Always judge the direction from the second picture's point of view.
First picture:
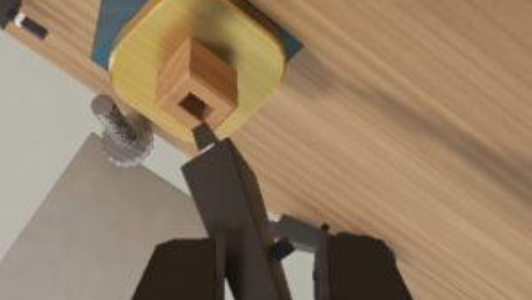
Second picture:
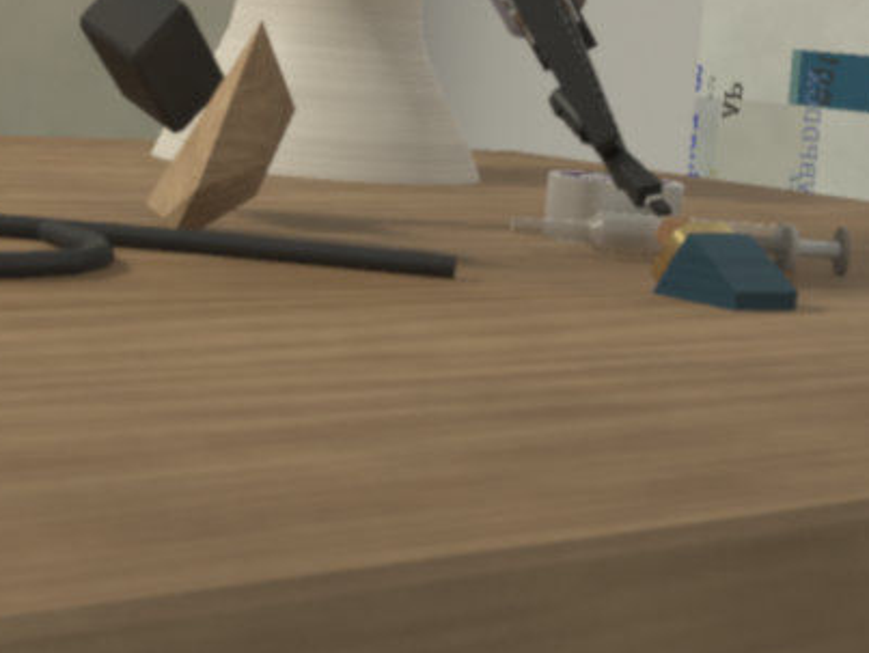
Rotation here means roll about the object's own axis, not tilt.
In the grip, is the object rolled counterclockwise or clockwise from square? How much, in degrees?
31.5° clockwise
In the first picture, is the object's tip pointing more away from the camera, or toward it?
Away
